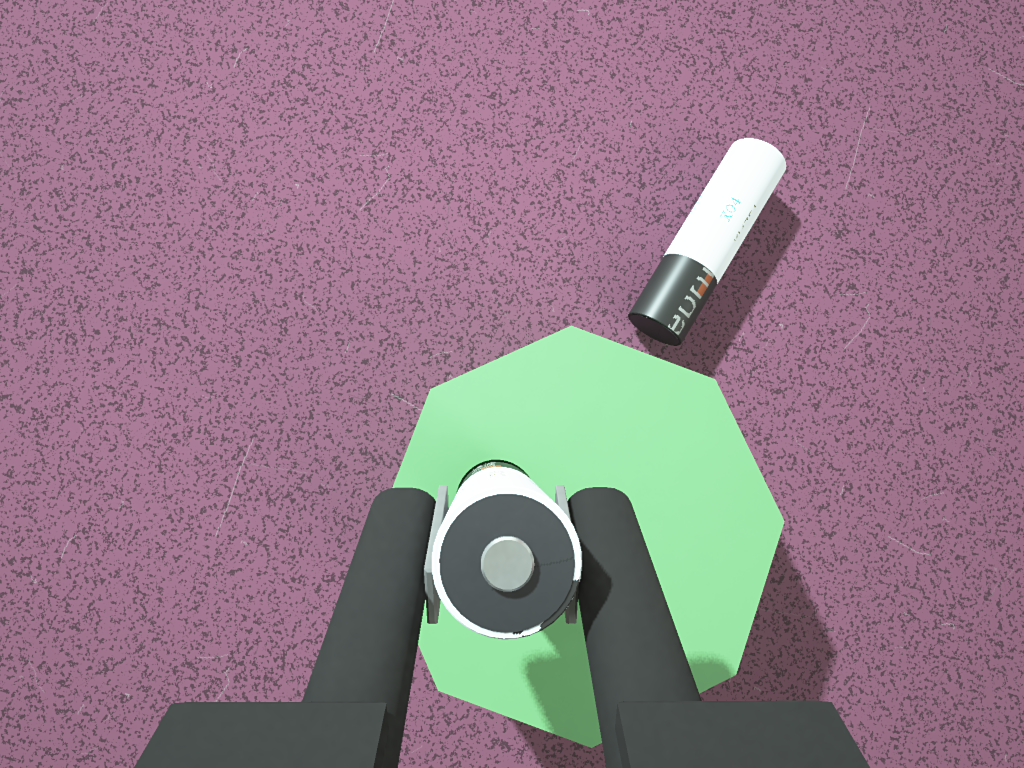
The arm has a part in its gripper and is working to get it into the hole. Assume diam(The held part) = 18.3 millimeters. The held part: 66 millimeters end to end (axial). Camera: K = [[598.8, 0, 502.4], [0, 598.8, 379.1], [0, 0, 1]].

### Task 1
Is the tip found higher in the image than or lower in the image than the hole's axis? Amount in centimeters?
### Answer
0.0 cm
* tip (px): (497, 502)
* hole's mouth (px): (496, 500)
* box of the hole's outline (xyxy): [455, 459, 536, 541]
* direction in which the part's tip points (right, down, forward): [-0.03, 0.09, 1.00]
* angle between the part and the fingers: 27°
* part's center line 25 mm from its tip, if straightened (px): (500, 517)
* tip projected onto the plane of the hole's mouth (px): (496, 500)
